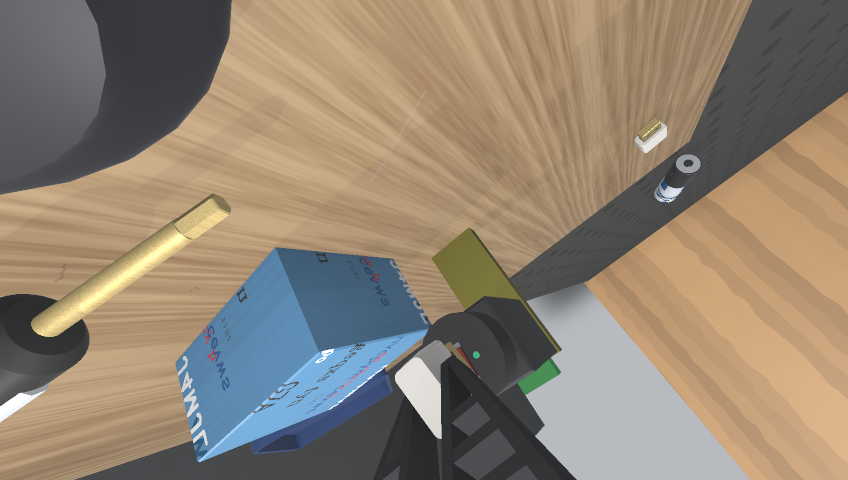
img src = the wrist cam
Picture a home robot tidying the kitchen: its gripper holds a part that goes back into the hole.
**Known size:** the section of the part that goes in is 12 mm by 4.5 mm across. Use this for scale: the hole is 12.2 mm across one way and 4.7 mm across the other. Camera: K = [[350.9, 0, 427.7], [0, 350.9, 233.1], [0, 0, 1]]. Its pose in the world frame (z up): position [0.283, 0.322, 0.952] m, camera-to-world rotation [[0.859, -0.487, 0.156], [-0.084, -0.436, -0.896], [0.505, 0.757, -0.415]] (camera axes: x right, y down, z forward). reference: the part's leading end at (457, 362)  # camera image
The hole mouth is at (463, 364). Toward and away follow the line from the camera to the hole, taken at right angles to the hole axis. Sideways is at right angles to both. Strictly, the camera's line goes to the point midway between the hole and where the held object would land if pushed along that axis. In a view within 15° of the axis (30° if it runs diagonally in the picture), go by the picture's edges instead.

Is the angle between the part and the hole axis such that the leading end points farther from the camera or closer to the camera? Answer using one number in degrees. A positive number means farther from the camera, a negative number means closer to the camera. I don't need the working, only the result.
7
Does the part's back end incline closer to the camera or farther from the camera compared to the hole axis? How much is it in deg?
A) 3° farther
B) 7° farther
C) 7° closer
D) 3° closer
C
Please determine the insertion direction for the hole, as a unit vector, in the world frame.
[0.43, -0.90, 0.00]
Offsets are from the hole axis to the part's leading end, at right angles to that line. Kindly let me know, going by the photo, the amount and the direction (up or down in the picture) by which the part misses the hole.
Up, 1.0 mm
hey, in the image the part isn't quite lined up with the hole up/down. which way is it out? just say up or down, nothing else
up
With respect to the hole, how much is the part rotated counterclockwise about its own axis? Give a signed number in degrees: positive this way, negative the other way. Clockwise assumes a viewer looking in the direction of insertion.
5
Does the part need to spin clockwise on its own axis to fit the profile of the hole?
yes
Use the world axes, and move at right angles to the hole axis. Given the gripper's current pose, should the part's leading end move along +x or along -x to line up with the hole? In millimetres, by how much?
-x, 0.1 mm
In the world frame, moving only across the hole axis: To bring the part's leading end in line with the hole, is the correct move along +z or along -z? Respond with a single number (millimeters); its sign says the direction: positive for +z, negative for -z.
1.0
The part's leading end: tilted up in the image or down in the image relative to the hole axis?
up
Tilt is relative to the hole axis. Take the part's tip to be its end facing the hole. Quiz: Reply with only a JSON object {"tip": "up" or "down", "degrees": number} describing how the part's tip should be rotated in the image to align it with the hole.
{"tip": "down", "degrees": 9}
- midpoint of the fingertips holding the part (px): (437, 383)
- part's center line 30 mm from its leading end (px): (428, 396)
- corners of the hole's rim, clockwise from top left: (446, 350), (458, 341), (480, 378), (468, 387)
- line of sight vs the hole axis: 22°
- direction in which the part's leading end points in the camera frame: [0.29, 0.11, 0.95]
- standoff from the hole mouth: 3.2 mm
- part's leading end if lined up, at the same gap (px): (459, 365)
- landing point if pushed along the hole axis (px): (461, 361)
